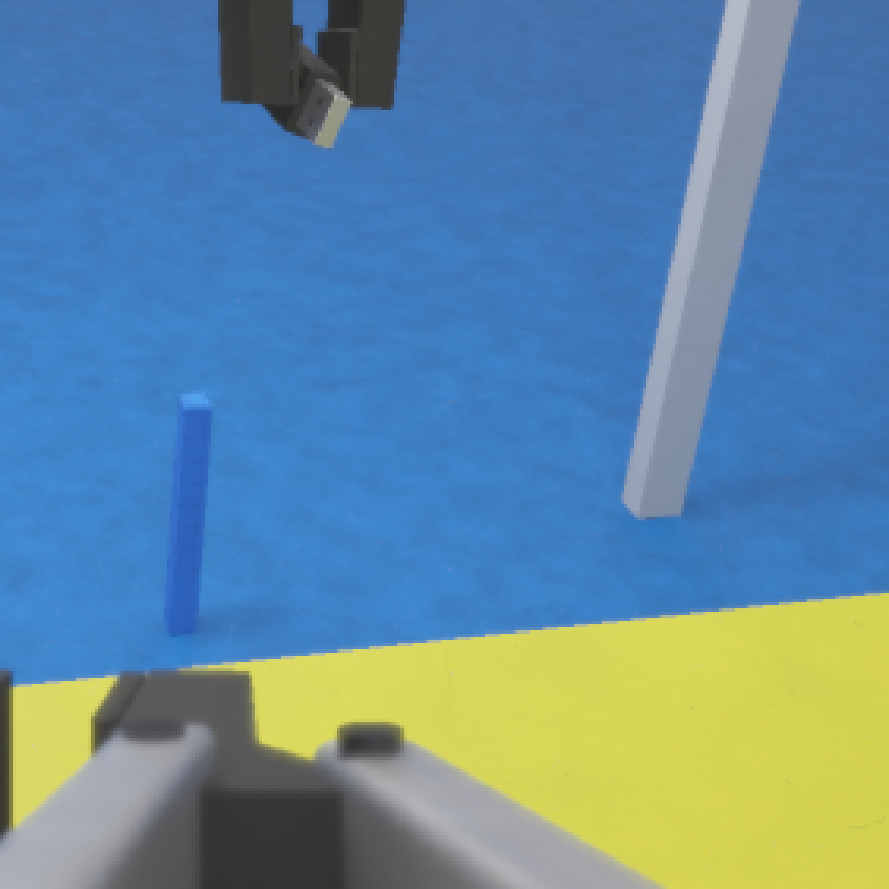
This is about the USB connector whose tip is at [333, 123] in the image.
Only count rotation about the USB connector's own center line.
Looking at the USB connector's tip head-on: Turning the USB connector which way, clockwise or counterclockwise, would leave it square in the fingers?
counterclockwise

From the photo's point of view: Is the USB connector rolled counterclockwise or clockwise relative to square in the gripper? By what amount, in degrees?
15 degrees clockwise

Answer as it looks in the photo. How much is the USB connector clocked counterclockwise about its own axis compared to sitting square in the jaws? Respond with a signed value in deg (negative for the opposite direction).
-15

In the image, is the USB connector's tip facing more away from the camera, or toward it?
toward
